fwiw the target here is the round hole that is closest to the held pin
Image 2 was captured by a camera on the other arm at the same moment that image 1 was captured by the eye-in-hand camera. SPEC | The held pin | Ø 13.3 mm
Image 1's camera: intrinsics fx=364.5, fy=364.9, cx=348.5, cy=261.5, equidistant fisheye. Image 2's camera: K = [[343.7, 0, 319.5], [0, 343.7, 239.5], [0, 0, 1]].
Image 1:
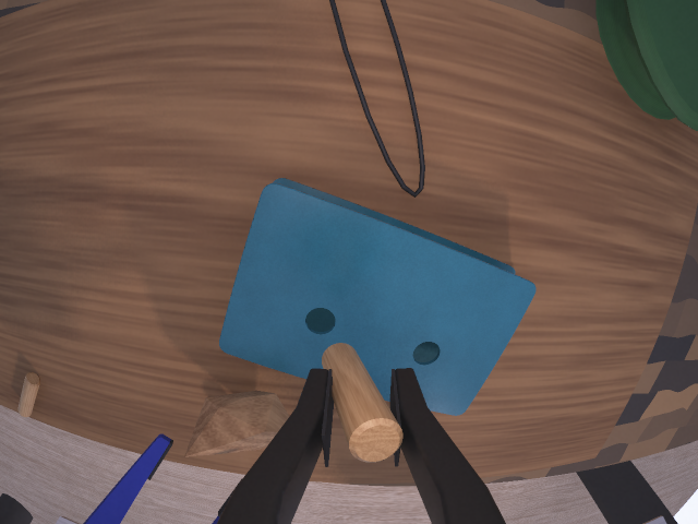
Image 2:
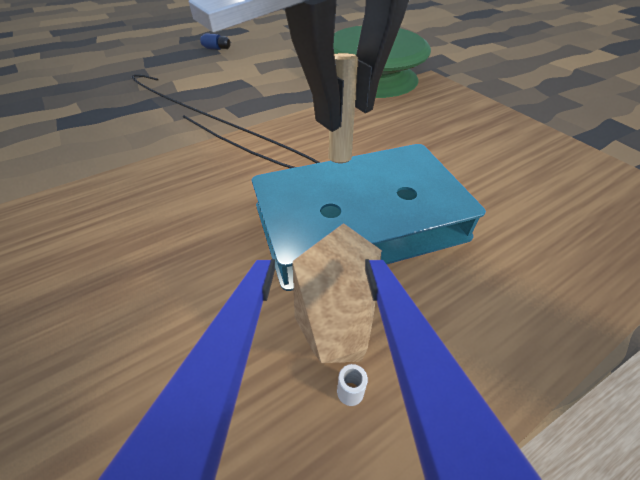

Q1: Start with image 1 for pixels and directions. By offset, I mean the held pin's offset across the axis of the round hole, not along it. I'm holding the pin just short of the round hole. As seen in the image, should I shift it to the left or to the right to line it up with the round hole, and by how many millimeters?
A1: To the left, 7.6 mm

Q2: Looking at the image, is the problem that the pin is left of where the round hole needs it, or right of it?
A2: It's right of it.

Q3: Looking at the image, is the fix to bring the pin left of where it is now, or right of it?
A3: The fix is to bring it left.

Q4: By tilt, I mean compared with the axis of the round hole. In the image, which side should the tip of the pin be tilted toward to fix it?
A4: Right

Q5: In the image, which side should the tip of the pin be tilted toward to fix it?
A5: Right

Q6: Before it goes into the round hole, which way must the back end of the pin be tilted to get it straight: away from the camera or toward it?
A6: The back end must be tilted 10° away from the camera.

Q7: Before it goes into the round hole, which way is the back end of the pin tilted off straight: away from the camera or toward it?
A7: The back end is tilted 10° toward the camera.

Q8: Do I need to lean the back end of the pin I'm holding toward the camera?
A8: No.

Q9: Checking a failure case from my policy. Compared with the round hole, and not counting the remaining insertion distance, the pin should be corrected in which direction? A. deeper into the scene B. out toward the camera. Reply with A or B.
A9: A

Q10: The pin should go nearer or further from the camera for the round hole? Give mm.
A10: Further, 2.3 mm.
